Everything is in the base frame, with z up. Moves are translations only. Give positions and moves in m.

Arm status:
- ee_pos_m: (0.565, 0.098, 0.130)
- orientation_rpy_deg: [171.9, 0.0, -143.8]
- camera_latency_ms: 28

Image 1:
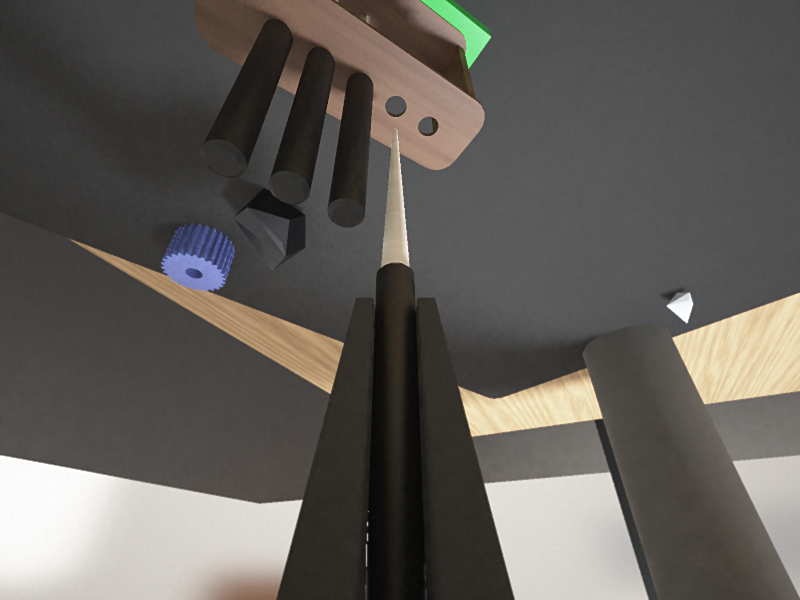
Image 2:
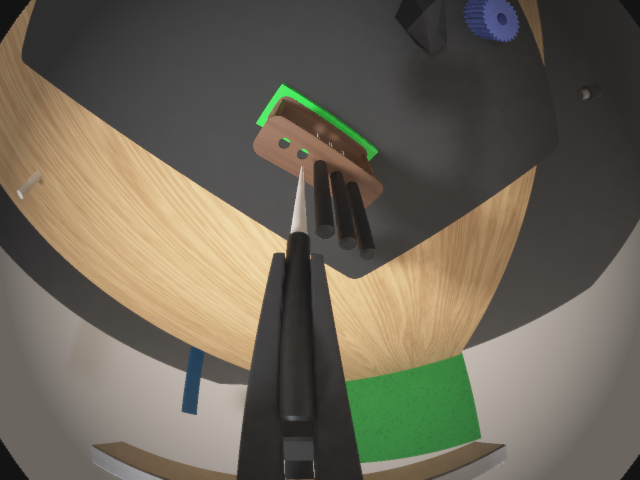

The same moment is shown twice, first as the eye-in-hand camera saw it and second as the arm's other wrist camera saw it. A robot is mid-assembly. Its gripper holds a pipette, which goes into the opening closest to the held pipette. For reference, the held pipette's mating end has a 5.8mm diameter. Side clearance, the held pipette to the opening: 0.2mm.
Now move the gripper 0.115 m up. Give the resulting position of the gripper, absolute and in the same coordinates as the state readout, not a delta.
(0.565, 0.098, 0.245)
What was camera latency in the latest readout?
28 ms
